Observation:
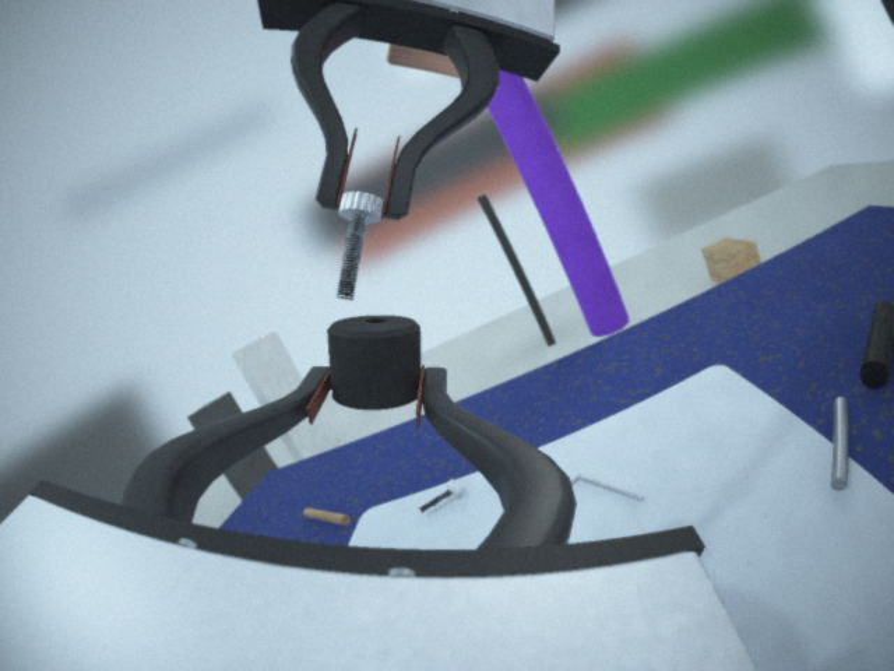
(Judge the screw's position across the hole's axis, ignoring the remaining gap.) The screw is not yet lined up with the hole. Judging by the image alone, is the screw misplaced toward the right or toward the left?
Toward the left

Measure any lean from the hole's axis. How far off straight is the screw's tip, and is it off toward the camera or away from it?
15°, toward the camera

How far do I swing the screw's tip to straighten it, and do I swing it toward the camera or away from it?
15°, away from the camera

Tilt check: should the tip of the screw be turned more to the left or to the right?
right
